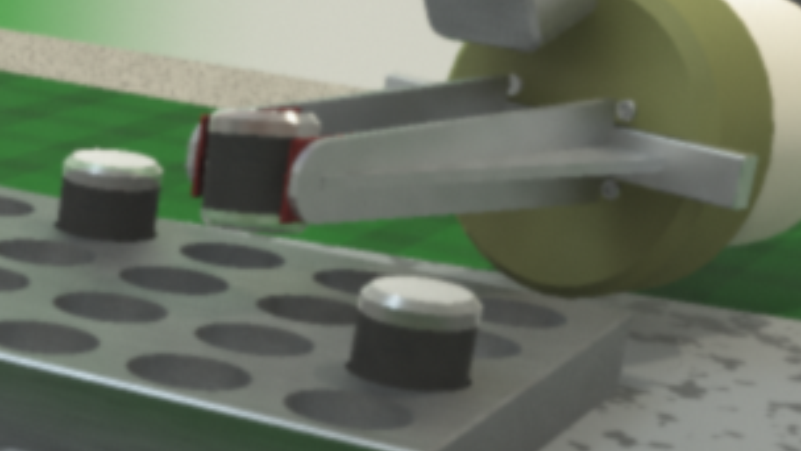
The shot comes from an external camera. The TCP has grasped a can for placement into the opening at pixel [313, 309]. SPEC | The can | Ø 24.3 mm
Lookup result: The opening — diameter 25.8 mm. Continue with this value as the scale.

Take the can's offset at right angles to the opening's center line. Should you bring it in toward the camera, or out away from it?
In toward the camera

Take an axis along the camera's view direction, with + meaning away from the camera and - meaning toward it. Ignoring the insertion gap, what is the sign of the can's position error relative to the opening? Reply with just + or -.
+

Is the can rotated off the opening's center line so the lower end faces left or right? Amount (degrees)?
Right, 3°

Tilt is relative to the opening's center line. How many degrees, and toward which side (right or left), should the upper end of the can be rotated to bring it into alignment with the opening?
3° to the right

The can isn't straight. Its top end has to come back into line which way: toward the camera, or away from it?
toward

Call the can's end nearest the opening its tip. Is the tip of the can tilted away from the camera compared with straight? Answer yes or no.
no
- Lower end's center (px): x=254, y=229
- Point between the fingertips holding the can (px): x=241, y=169
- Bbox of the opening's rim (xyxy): [255, 294, 371, 325]
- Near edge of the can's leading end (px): x=252, y=231
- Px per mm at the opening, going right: 4.5
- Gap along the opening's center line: 15 mm
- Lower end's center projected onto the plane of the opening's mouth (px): x=244, y=292
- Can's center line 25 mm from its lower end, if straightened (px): x=269, y=120
